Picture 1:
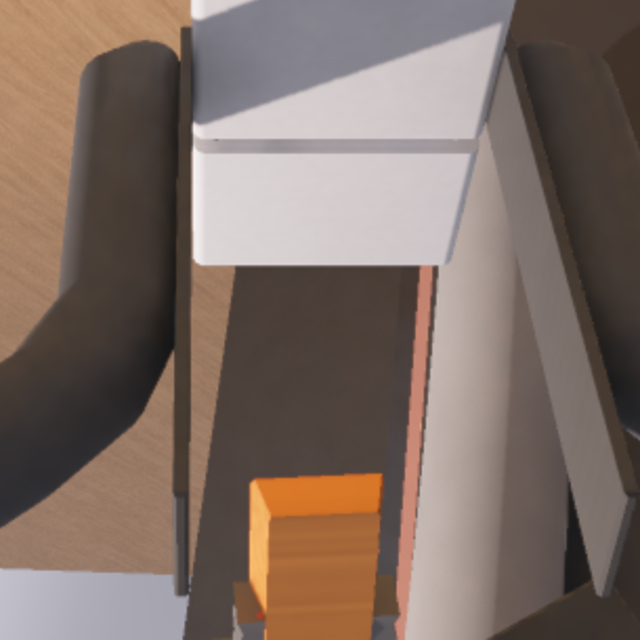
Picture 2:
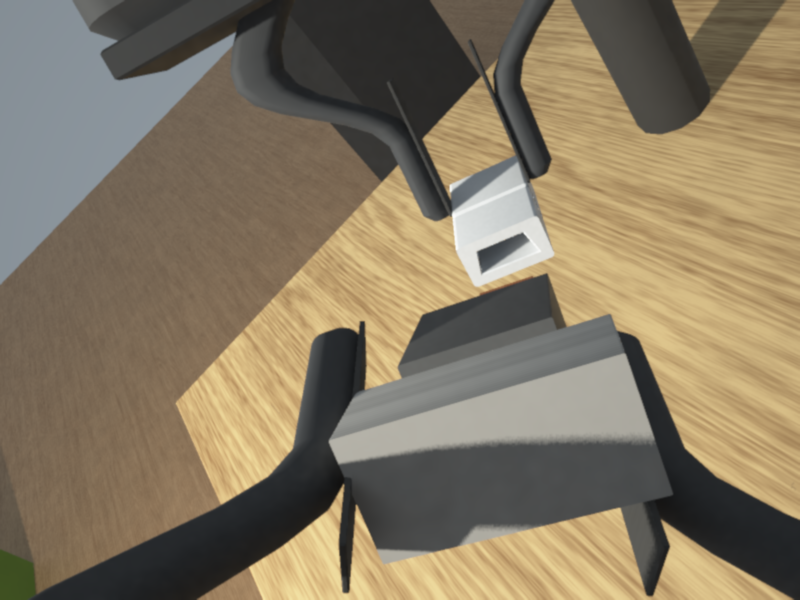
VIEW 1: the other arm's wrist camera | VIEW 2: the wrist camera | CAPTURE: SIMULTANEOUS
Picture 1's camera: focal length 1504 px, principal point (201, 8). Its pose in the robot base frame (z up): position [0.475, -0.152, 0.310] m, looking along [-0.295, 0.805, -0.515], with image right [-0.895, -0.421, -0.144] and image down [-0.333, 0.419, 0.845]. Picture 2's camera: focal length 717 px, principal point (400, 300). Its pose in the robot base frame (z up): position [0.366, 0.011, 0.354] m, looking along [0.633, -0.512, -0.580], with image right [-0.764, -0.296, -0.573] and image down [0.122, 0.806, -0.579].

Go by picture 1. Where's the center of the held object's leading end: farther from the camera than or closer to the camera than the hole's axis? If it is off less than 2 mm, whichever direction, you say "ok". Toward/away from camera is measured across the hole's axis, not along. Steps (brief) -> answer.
Picture 1: tip at (321, 495), hole at (319, 200)
Picture 2: tip at (510, 295), hole at (505, 252)
Let g be the gap along the axis, d the offset away from picture 1's camera, and s the offset to the right in picture 1
s ≈ 2.7 mm
In picture 1 it looks 21.6 mm out along the axis: 0.55 g - 0.84 d + 0.02 s = 21.6
In picture 2 it looks 6.5 mm out along the axis: 0.53 g + 0.79 d - 0.31 s = 6.5
Solving: g = 26.4 mm, d = -8.4 mm
=> closer

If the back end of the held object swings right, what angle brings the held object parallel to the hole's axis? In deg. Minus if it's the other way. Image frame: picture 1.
-3

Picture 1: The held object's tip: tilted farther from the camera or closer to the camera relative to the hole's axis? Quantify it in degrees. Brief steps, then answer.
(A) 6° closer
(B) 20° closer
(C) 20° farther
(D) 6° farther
Tip at (321, 495)
10 mm back along its center line: (316, 587)
If it were straight, that would be at (313, 545)
The difference has a component of 44.2 px closer to the camera
At about 12.69 px/mm, that's 44.2 / 12.69 = 3.5 mm
Its back end leans asin(3.5 / 10) = 20° that way, so its tip points farther from the camera
=> C

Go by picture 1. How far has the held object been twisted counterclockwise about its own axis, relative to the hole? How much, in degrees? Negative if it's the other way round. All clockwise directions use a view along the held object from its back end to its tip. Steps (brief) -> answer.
Across its tip, its midline runs from (258, 498) to (384, 492)
Matched to the hole, that would run from (258, 495) to (384, 495)
So it's rolled about 3° clockwise
=> -3
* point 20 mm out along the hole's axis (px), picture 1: (303, 346)
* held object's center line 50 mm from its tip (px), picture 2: (496, 454)
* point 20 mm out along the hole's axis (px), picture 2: (518, 315)
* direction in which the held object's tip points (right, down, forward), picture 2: [0.17, -0.28, 0.95]
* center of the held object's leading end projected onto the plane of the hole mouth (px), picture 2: (493, 212)
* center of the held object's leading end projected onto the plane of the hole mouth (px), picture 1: (347, 322)
